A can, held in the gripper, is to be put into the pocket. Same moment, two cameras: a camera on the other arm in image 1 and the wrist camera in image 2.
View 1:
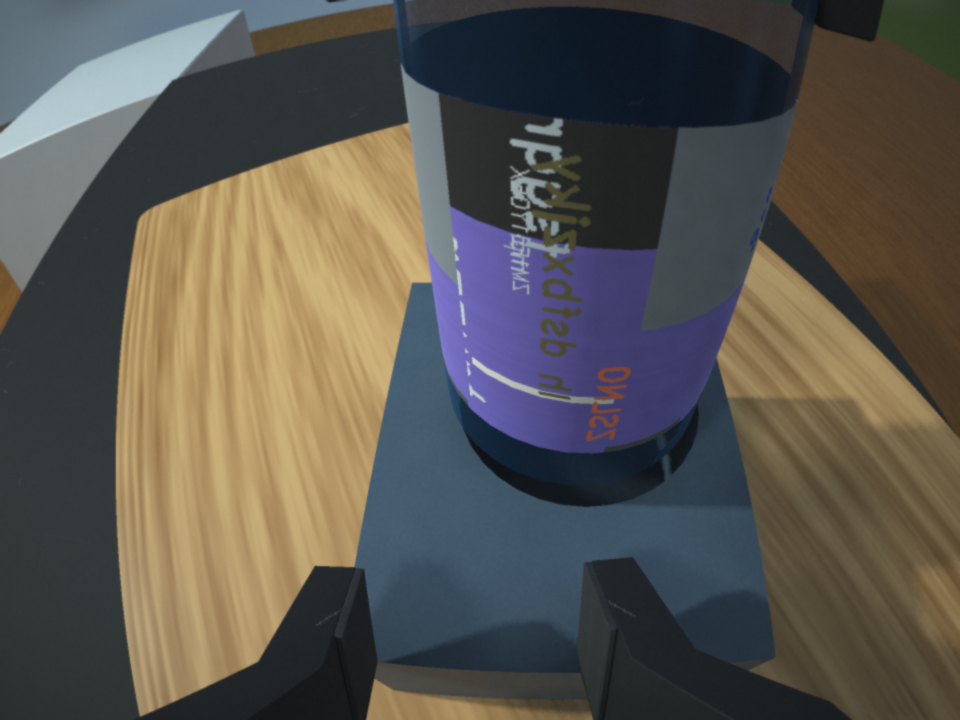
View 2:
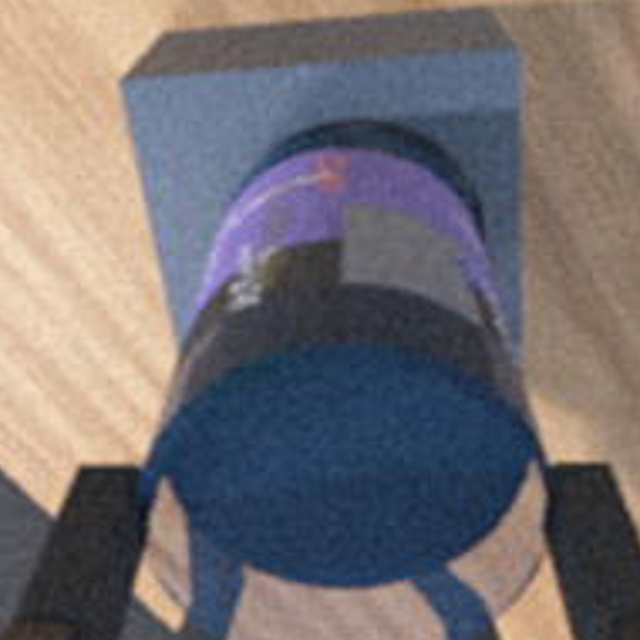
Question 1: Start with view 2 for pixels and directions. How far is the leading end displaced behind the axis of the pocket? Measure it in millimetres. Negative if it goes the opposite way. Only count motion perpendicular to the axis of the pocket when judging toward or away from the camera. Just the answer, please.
0
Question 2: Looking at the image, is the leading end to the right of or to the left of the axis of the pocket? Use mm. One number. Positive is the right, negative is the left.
-3
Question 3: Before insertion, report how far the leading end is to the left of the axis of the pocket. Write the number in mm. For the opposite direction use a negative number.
3
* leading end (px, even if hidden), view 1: [572, 378]
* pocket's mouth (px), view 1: [580, 396]
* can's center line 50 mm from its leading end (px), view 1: [590, 207]
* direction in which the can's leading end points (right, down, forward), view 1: [0.05, 0.66, 0.75]
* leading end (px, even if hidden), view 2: [349, 252]
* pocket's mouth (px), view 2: [360, 243]
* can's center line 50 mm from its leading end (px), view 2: [349, 357]
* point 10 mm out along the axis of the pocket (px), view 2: [360, 259]
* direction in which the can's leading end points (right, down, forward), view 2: [-0.05, -0.48, 0.87]
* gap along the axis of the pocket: 7 mm
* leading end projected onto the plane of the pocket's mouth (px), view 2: [349, 242]
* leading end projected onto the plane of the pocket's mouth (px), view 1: [570, 394]
